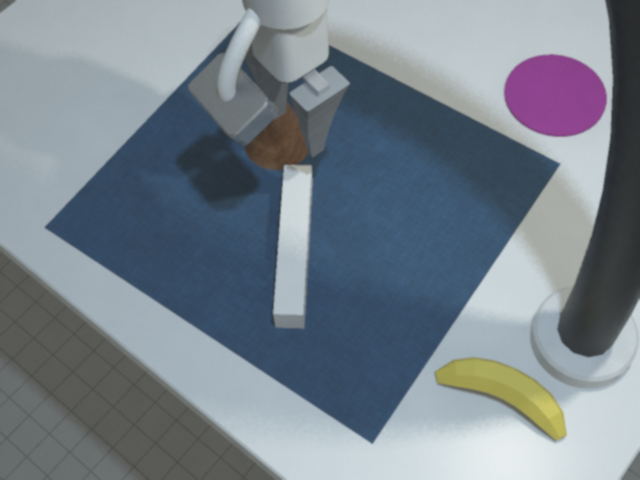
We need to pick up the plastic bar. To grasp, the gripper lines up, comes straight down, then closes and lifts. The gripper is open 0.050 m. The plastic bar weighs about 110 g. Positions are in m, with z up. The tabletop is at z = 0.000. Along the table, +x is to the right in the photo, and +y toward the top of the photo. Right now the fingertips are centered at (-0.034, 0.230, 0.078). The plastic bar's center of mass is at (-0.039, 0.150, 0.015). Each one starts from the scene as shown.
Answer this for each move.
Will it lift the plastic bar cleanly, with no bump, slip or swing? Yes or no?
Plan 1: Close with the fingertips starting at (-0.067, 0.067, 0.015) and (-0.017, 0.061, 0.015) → No
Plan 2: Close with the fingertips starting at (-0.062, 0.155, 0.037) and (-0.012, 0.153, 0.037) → No
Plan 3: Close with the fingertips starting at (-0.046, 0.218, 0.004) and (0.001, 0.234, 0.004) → No
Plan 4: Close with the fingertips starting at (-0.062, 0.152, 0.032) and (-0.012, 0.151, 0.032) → No
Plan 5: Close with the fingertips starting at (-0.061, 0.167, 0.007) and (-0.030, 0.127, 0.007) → No
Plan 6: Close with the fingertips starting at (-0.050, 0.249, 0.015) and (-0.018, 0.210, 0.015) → No
